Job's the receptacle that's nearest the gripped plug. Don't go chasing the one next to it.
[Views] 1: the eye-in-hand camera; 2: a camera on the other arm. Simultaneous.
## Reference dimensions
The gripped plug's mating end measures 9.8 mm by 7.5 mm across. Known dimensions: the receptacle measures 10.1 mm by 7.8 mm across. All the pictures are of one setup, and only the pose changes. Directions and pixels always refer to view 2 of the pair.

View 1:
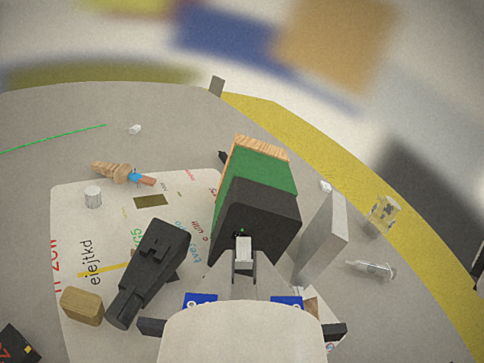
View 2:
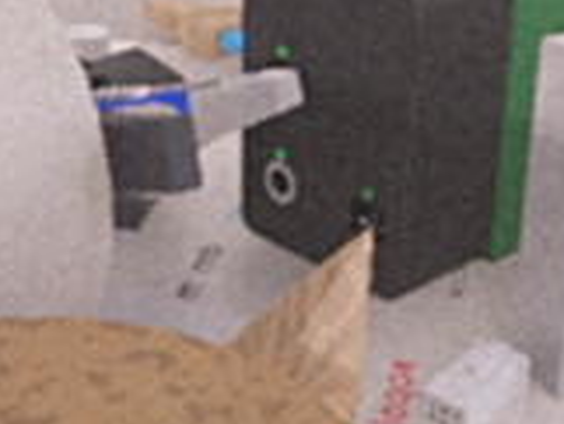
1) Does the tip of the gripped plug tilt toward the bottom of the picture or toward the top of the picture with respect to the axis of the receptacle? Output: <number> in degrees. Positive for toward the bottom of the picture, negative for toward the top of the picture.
-3

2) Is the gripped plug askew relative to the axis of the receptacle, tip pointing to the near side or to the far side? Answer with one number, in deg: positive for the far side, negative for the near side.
+2

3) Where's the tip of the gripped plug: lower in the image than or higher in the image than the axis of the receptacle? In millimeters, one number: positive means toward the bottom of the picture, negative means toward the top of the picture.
+1.4

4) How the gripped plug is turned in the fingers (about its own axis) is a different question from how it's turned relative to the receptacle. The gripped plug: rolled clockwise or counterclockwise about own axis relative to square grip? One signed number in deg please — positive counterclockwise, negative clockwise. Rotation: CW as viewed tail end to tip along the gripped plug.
0

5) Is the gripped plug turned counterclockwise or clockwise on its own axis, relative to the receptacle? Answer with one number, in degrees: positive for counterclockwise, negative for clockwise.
+17
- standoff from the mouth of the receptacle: 2.5 mm

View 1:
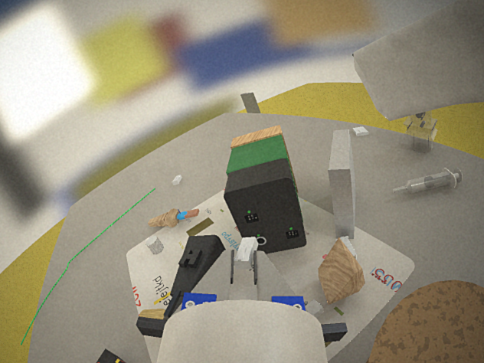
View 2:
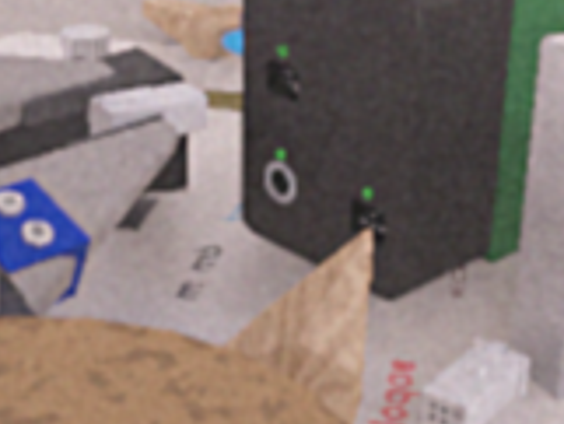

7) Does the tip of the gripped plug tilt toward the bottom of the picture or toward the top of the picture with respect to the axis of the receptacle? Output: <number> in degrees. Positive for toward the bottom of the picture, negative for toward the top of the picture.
+5

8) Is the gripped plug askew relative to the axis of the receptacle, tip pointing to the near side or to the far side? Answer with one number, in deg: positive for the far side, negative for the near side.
-11

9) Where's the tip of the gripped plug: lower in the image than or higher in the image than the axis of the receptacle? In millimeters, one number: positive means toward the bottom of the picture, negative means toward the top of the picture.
0.0

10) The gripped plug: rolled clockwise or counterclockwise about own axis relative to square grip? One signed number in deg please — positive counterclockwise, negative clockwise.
+23

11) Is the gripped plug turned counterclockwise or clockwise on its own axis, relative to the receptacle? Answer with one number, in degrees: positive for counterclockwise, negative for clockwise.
+1
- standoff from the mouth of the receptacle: 24.7 mm

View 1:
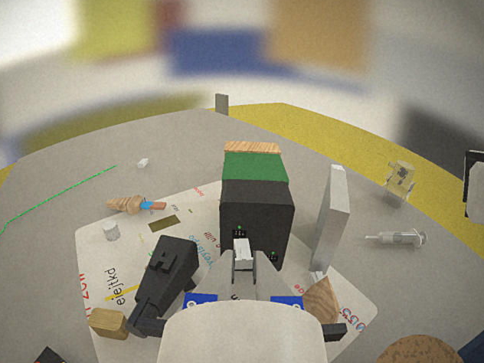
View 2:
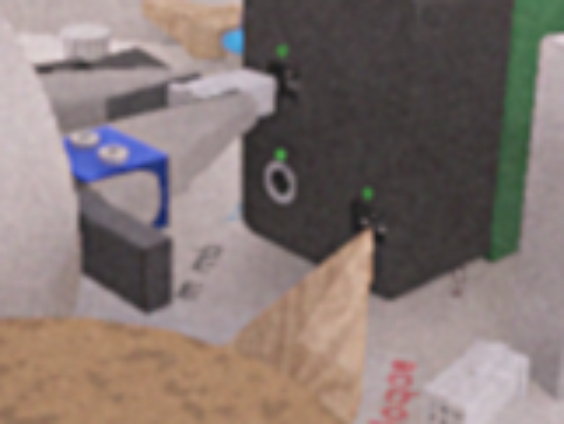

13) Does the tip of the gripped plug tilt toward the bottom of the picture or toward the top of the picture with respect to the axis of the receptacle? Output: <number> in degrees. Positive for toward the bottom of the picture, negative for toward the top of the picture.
0

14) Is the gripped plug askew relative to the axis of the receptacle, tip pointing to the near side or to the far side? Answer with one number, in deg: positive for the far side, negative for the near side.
+6

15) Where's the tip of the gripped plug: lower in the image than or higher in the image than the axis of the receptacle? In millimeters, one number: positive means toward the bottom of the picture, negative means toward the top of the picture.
+0.6

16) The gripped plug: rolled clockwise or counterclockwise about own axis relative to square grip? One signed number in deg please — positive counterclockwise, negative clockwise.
0

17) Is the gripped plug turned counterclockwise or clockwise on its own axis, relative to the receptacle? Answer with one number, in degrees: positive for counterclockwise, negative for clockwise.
0
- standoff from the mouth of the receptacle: 8.8 mm

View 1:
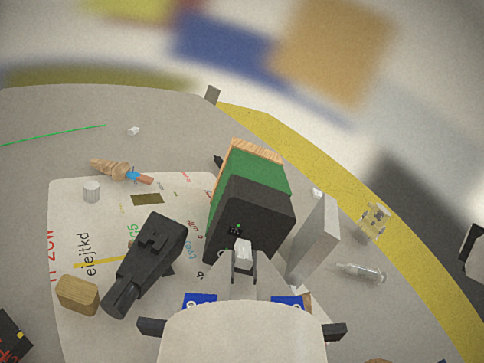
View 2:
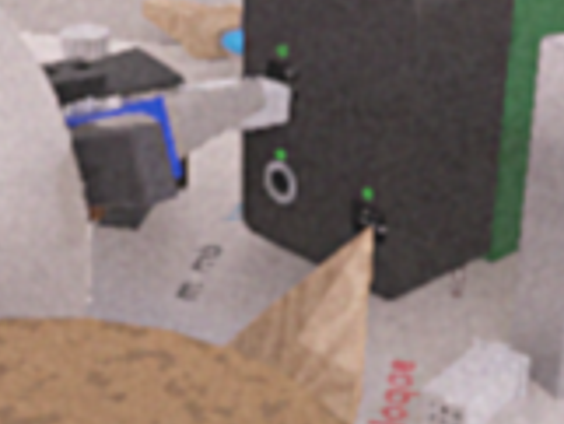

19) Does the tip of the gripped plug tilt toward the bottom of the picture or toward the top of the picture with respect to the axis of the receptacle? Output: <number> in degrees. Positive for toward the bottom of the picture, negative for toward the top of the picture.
+6

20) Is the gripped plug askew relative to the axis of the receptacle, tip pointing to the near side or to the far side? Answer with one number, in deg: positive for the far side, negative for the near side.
+3

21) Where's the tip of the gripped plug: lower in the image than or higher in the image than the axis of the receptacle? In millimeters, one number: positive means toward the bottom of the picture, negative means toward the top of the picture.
+3.3

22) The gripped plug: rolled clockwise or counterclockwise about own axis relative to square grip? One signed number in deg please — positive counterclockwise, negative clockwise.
-18

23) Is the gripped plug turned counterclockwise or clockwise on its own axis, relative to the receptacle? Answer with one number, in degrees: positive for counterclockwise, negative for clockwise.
+2
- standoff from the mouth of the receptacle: 8.7 mm
